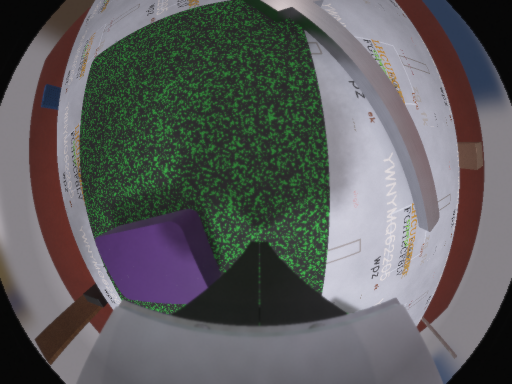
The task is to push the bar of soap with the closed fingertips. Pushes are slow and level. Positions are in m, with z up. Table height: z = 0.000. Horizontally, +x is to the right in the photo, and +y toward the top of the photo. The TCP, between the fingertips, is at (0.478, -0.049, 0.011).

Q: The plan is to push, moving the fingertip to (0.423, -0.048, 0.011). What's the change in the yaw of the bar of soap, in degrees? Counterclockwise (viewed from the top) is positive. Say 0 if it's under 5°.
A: 12

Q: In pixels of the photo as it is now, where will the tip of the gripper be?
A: (175, 237)

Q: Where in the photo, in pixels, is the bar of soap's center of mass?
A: (151, 261)

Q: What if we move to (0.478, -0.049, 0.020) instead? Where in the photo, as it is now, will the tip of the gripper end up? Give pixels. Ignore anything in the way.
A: (259, 251)

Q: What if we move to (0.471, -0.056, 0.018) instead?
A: (247, 259)

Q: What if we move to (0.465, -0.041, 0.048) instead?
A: (226, 267)

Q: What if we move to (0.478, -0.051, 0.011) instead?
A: (258, 246)
